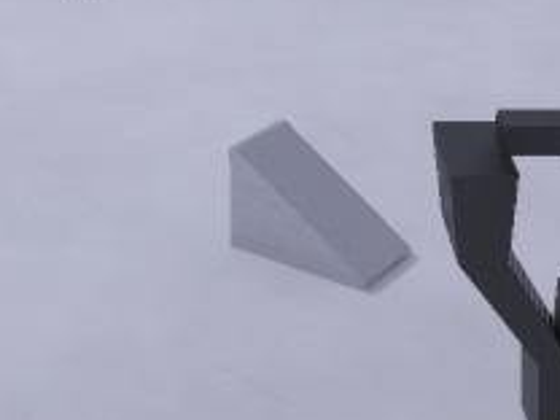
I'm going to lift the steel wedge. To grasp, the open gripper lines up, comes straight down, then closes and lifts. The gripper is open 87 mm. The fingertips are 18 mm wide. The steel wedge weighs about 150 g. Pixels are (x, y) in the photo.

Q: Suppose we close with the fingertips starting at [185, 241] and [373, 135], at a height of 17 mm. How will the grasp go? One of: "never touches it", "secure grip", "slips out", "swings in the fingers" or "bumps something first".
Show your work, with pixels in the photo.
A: Way in: clear.
The fingers overlap it by 14 mm from their tips.
Width at the pads: 25 mm
Once gripped, the pads press on it head-on.
Weight: about 150 g
Center of mass: [302, 211], 7 mm horizontally from the middle of where it's gripped
The pads can hold that.
Answer: secure grip
